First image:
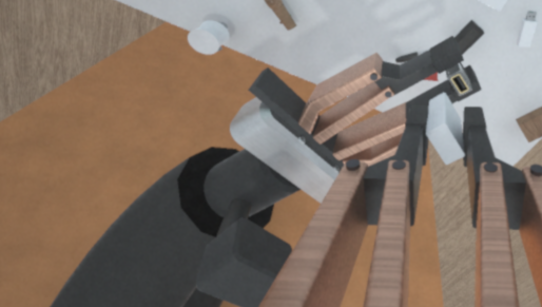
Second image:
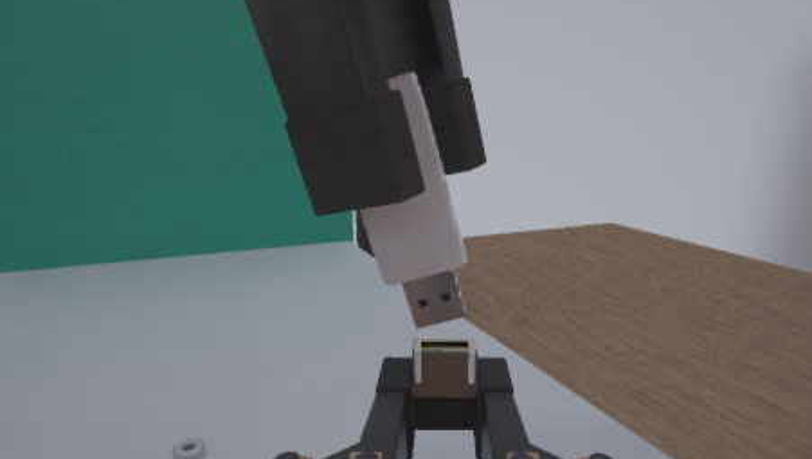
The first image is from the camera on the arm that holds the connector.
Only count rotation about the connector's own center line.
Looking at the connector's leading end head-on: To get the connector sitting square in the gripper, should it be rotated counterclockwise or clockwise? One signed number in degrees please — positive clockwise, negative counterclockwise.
-31
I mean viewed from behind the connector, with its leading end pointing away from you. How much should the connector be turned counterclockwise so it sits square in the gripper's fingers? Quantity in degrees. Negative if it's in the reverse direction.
-31
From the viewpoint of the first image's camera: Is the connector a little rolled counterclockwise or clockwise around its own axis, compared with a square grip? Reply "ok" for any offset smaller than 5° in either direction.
Counterclockwise
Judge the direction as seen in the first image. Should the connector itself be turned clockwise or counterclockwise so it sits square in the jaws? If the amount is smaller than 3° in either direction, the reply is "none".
Clockwise
